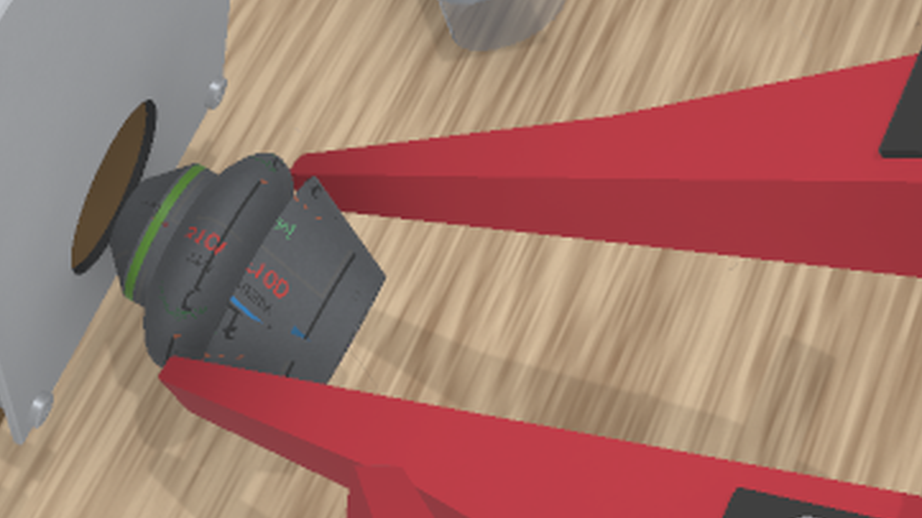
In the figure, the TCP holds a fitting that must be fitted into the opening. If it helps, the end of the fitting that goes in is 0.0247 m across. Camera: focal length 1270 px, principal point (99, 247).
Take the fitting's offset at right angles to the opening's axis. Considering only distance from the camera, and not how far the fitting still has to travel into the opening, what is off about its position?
It is too far from the camera

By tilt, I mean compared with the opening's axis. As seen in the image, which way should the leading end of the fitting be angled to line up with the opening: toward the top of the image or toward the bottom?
bottom

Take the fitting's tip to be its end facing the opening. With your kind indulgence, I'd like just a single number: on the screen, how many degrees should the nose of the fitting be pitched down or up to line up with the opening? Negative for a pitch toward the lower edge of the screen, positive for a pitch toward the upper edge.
-5°

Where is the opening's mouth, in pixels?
(115, 188)

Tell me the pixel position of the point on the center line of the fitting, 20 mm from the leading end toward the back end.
(237, 271)

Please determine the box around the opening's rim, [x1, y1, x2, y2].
[72, 102, 155, 272]

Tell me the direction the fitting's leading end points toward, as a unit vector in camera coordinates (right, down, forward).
[-0.85, -0.48, 0.24]

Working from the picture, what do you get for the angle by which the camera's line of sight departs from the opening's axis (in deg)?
77

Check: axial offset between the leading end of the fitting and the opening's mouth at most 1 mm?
Yes

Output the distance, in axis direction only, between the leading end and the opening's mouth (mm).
0.7

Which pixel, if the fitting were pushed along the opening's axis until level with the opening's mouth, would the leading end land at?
(126, 211)

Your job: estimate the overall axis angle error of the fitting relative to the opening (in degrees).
5
